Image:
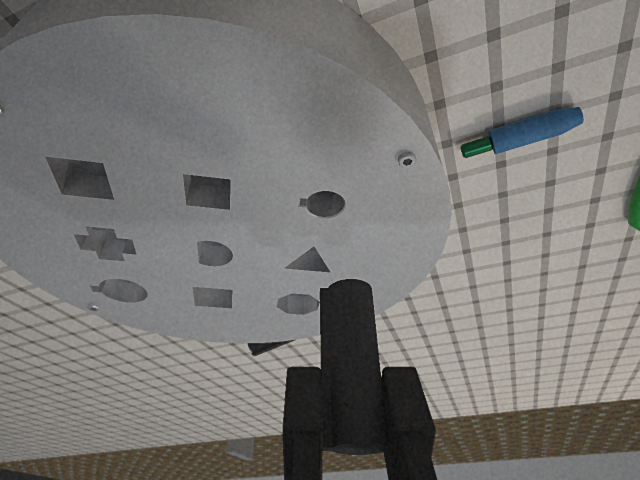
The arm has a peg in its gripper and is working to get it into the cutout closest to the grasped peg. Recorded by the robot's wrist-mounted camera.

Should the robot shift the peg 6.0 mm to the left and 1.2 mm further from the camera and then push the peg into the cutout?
Not yet. Turn the peg 9 degrees clockwise, as seen from its rear end. Then make that move, and push it straight in.
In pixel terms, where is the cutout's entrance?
[325, 205]
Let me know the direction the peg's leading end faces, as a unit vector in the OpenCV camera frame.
[0.00, -0.78, 0.63]
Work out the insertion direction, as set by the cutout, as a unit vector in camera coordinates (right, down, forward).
[0.00, -0.78, 0.63]
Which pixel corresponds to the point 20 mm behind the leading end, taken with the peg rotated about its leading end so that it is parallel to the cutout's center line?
[354, 362]
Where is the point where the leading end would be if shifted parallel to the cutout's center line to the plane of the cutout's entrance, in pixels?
[343, 201]
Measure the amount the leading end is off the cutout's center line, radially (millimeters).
6.1
